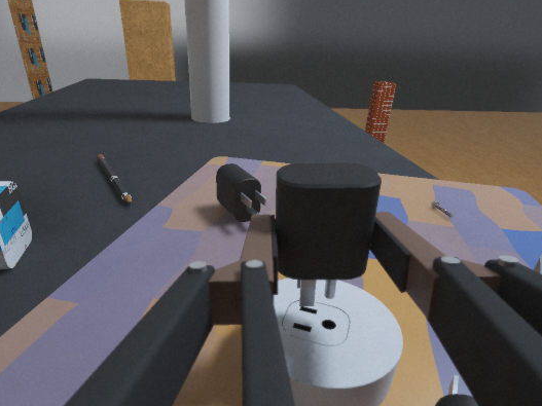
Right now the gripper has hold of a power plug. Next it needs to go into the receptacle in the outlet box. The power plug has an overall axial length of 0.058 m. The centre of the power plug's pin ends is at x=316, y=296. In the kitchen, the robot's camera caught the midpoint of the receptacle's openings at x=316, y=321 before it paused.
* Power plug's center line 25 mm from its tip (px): x=320, y=249
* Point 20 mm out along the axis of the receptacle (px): x=321, y=286
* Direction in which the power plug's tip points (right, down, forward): [0.00, 0.86, 0.51]
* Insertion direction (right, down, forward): [-0.04, 0.87, 0.50]
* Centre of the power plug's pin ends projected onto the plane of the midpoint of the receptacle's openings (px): x=313, y=318
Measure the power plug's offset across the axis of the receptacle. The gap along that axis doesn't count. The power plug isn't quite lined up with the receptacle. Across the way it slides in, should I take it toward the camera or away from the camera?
toward
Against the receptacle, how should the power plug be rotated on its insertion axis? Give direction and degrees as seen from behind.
Clockwise 19.1°
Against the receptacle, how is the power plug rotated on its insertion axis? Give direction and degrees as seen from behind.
Anticlockwise 19.1°
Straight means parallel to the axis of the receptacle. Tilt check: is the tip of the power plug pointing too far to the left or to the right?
right
